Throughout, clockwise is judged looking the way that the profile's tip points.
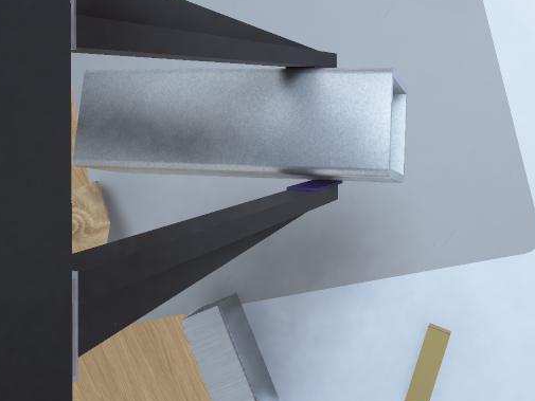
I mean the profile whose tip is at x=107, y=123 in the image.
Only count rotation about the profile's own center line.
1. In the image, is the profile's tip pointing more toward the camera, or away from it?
Away
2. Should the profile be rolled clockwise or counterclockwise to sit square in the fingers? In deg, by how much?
11° counterclockwise
